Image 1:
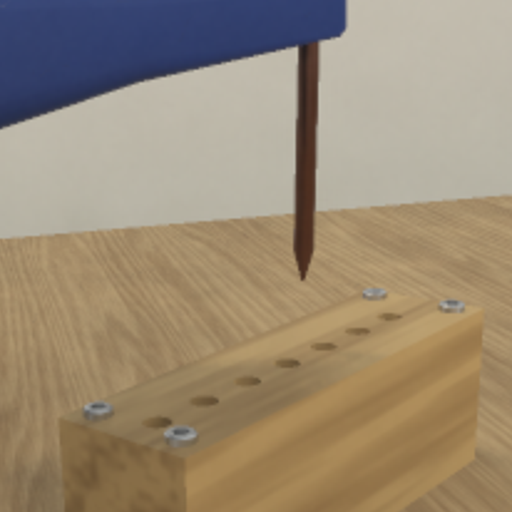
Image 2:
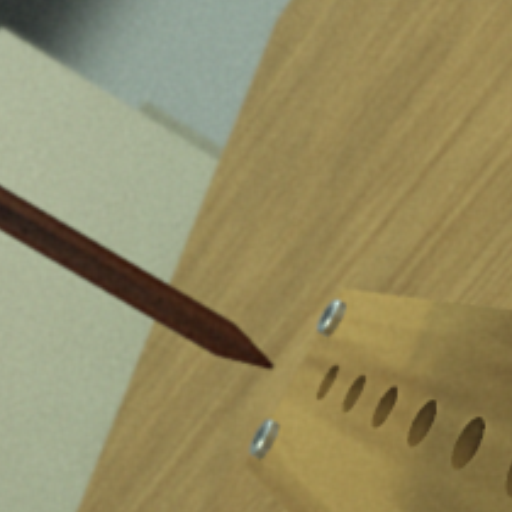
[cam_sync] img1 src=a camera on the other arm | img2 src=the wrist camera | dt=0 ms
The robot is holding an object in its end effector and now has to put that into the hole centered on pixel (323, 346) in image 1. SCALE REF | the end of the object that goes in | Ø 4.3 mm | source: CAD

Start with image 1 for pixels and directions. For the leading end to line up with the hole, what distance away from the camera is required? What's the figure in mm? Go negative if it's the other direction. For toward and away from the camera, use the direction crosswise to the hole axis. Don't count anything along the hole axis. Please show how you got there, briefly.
Image 1: leading end at (302, 280), hole at (323, 346)
Image 2: leading end at (272, 367), hole at (384, 407)
Let g be the gap along the axis, d the offset away from image 1's camera, and s the offset to the right in image 1
s ≈ -4.5 mm
In image 1 it looks 14.3 mm out along the axis: 0.95 g + 0.31 d = 14.3
In image 2 it looks 2.6 mm across the axis (down is positive): 0.58 d - 0.81 s = 2.6
Solving: g = 15.6 mm, d = -1.8 mm
=> 1.8

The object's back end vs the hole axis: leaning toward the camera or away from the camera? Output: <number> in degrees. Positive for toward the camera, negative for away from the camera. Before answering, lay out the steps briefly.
If it were straight, the object would be seen about 75° from end-on
It's seen about 77° from end-on
Its back end leans 77 - 75 = 2° away from the camera, so its leading end points toward the camera
=> -2
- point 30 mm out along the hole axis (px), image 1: (325, 212)
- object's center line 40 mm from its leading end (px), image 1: (307, 90)
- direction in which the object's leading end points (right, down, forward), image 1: [0.04, 0.95, 0.30]
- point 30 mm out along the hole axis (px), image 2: (175, 284)
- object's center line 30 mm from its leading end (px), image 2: (47, 235)
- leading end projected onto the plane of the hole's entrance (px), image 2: (384, 432)
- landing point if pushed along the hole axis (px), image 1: (302, 349)

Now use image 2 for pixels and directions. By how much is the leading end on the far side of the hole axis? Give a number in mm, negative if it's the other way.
-4.2
